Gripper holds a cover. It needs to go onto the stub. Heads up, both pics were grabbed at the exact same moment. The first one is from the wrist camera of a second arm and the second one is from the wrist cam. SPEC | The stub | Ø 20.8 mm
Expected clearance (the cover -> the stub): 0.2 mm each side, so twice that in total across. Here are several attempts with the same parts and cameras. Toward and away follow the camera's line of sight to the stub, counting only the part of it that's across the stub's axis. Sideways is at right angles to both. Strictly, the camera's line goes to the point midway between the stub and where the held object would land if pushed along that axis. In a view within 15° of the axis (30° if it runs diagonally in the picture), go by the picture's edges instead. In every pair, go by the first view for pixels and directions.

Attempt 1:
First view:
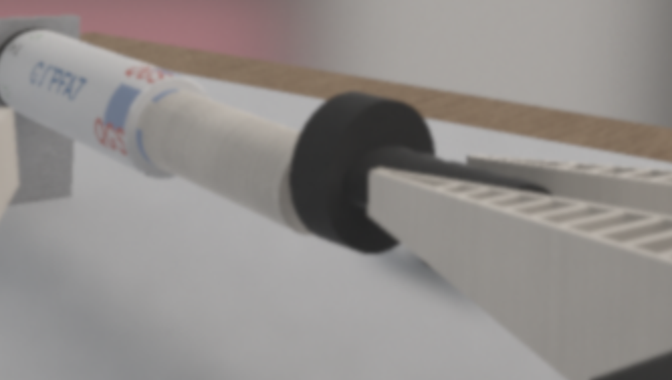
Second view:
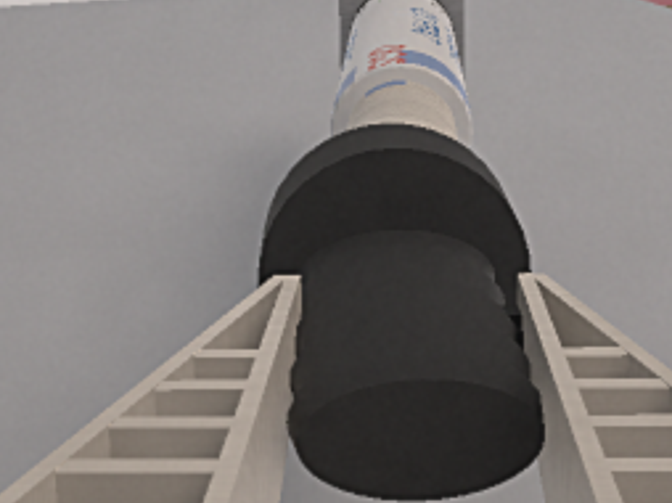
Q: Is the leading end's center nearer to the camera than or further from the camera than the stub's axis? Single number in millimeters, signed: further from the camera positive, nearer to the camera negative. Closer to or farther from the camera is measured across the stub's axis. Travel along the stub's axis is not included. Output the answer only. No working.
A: -4.3
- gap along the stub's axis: 11.2 mm

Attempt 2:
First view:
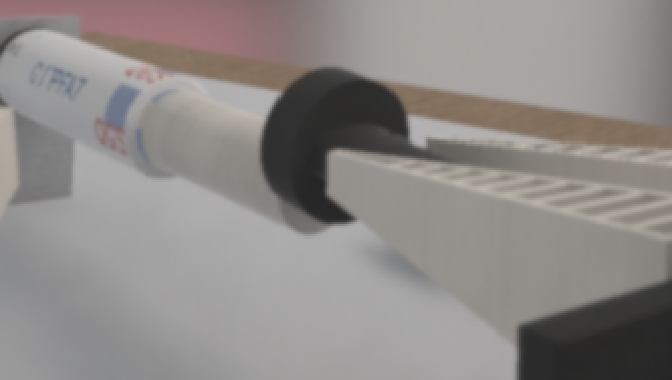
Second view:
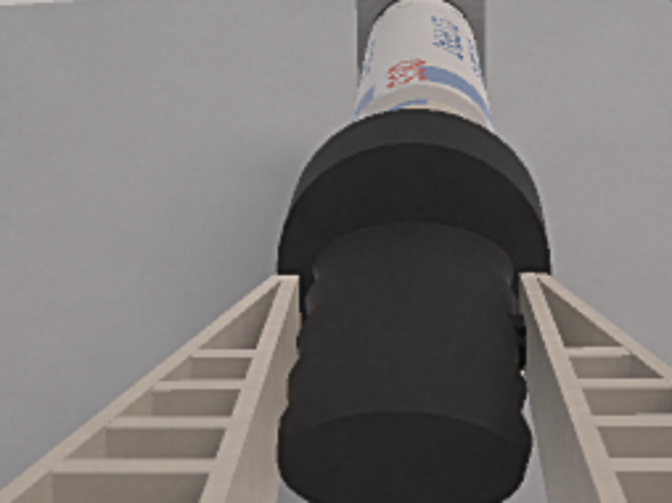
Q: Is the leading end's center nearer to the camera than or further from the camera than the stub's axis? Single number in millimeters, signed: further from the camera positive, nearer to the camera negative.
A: -5.3
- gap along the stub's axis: 1.3 mm

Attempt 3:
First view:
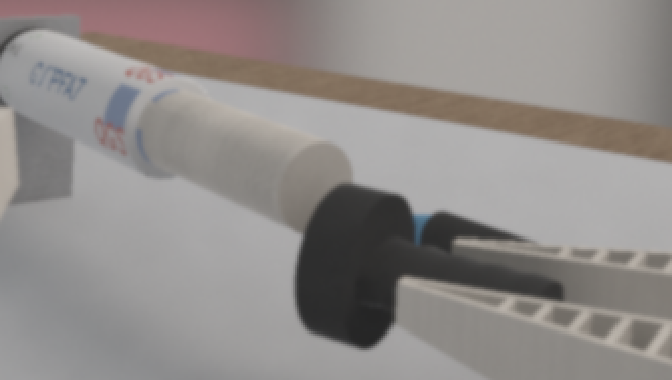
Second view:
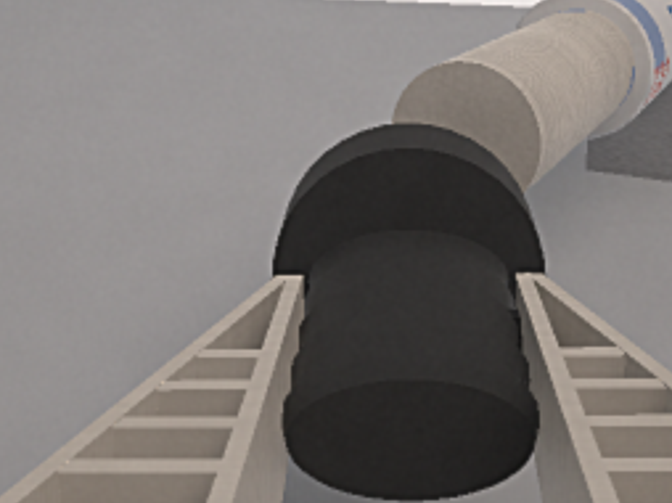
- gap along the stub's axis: 10.9 mm

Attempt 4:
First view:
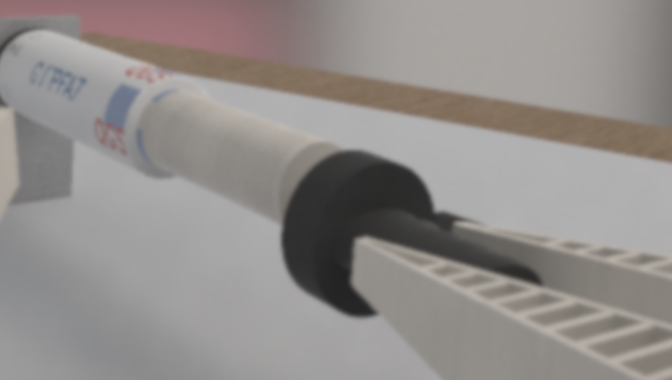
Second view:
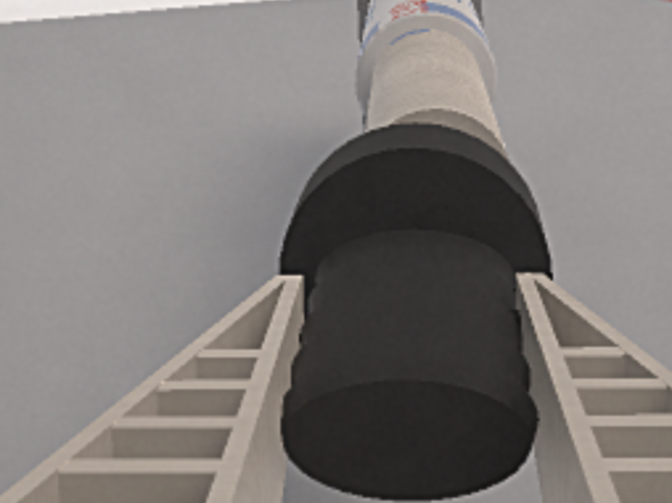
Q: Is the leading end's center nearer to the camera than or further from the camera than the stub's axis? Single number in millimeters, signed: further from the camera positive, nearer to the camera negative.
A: -1.1
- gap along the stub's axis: 13.3 mm

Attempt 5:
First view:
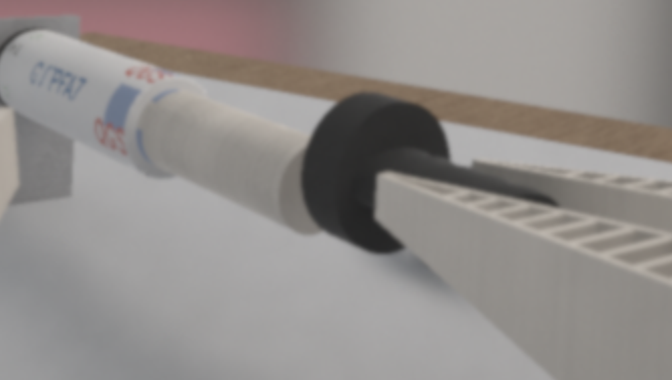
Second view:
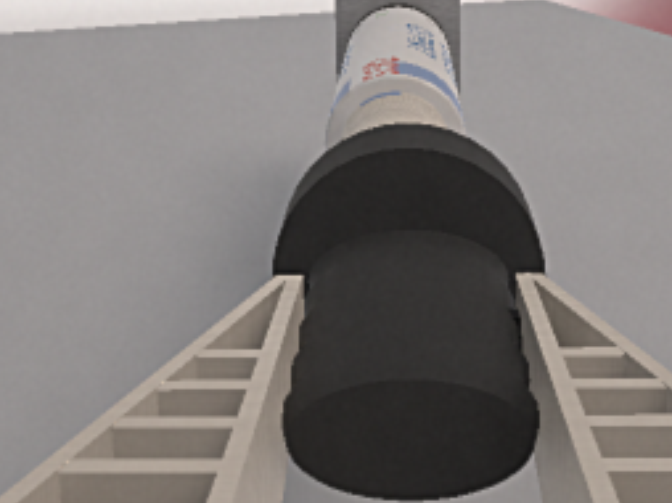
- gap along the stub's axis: 11.7 mm

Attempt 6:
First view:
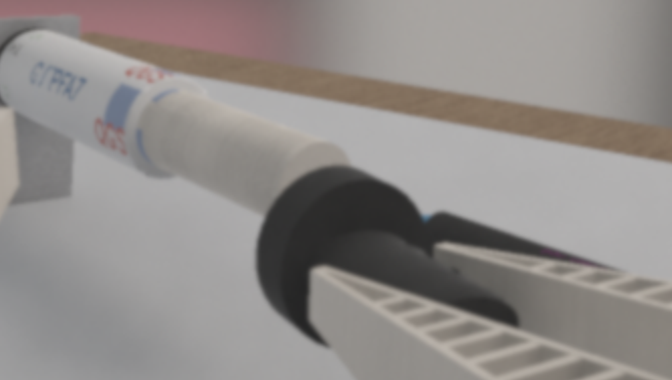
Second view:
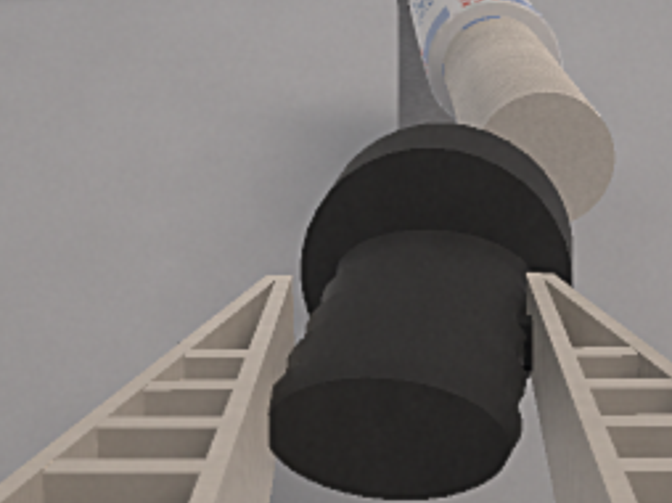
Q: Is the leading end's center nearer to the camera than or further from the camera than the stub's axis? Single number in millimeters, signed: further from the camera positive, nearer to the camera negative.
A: -13.8
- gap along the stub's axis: 26.2 mm
